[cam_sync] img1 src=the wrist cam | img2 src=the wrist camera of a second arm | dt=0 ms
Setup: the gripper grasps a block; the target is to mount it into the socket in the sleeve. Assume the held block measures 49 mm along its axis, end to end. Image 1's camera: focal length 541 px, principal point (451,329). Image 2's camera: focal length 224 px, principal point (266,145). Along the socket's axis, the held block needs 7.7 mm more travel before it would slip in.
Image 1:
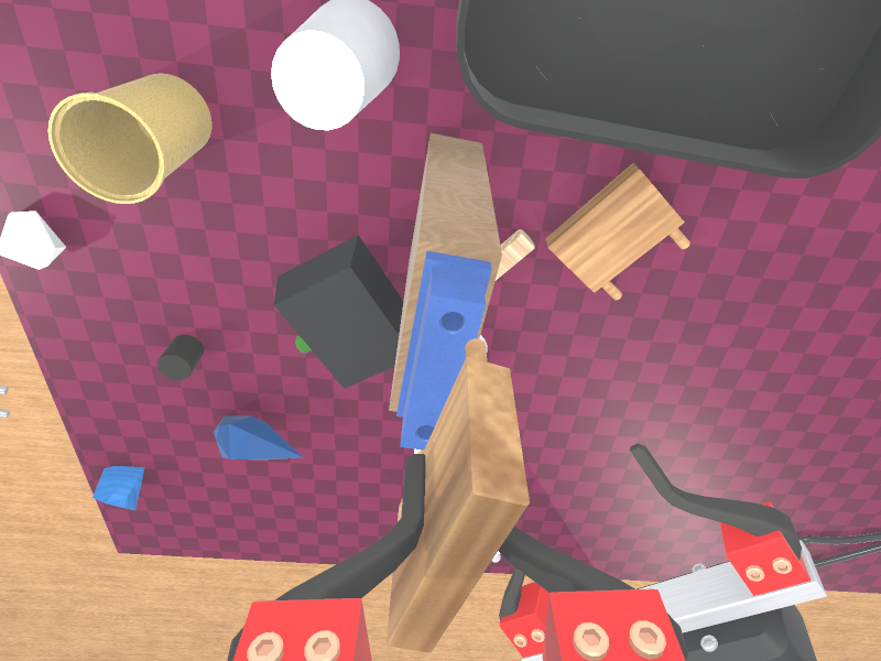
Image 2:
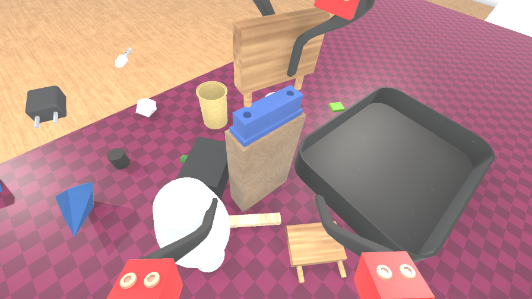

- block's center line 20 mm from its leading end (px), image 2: (277,69)
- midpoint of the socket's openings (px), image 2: (270,103)

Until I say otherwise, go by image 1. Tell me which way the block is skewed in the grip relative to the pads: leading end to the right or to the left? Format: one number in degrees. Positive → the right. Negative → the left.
1

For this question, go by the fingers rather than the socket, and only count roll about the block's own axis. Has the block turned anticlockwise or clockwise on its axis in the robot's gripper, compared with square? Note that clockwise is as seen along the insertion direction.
clockwise
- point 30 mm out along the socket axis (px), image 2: (274,64)

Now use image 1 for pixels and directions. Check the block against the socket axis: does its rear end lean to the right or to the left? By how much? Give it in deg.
0 degrees
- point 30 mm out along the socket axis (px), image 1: (436,468)
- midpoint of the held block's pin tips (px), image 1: (448,403)
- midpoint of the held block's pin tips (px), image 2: (273,96)
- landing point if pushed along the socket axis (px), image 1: (449,384)
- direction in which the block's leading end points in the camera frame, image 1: [0.00, -0.56, 0.83]
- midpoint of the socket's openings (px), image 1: (438,382)

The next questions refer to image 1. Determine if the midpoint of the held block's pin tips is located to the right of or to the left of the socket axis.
right

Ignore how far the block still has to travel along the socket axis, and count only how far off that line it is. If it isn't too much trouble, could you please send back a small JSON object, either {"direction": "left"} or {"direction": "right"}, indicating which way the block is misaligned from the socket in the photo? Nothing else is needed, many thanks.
{"direction": "right"}
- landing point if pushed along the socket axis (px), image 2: (272,105)
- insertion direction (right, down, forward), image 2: [-0.08, 0.62, 0.78]

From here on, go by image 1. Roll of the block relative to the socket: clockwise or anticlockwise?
clockwise

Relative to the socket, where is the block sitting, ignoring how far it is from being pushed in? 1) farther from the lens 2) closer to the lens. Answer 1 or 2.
1

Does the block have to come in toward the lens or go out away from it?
in
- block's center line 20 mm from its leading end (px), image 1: (448,462)

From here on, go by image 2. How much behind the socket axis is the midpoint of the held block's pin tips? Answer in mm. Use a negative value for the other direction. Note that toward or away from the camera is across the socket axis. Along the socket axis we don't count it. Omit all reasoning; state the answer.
-2.1
